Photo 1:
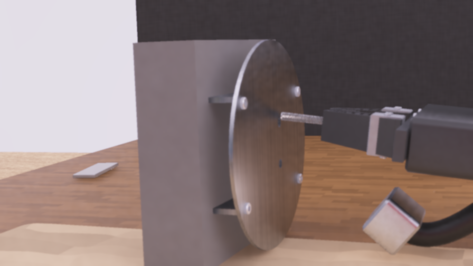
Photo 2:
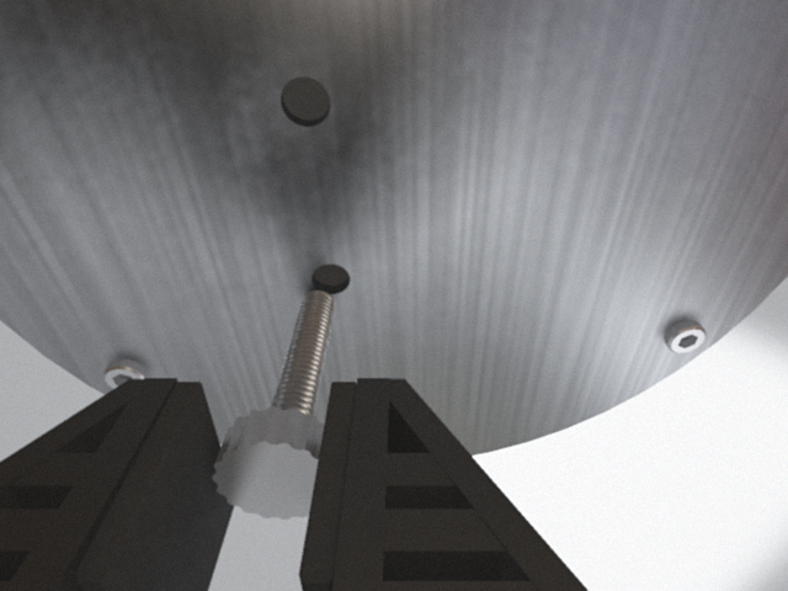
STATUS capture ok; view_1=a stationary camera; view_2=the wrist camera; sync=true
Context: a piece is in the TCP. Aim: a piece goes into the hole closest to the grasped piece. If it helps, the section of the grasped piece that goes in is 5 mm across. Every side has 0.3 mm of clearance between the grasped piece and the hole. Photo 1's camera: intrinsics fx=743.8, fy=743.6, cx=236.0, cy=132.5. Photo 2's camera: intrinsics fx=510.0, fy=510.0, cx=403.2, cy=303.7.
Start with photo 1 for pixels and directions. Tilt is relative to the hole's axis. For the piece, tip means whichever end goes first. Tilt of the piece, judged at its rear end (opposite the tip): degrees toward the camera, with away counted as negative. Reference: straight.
-5°
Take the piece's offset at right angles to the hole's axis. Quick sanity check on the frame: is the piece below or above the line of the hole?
Above
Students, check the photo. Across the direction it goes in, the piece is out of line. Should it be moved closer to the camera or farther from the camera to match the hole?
Closer
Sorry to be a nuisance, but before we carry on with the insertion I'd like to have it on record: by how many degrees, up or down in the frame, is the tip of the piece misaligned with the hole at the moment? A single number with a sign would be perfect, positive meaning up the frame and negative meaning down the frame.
+6°
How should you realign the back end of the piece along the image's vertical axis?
Tilt it up
